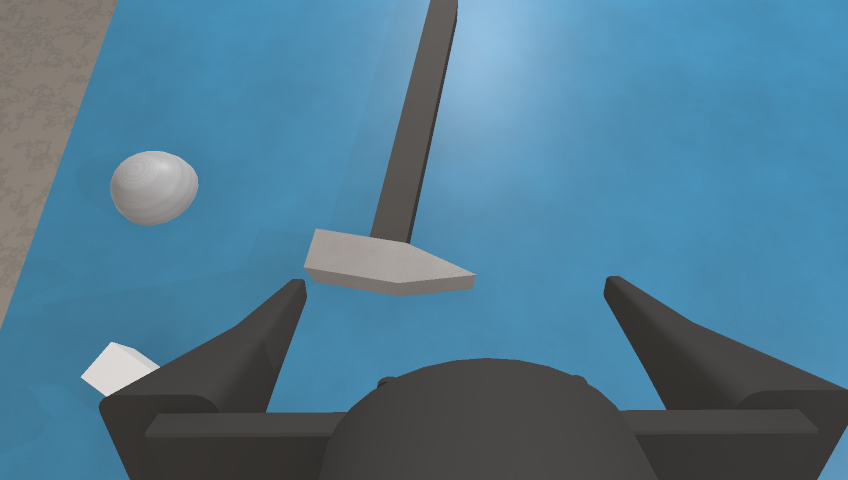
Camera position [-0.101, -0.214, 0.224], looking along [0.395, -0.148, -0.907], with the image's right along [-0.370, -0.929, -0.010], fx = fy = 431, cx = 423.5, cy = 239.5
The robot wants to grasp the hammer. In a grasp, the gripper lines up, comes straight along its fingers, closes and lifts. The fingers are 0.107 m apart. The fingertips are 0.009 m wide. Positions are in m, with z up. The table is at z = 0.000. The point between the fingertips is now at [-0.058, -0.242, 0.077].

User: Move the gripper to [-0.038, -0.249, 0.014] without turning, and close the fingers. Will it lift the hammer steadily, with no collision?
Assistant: No
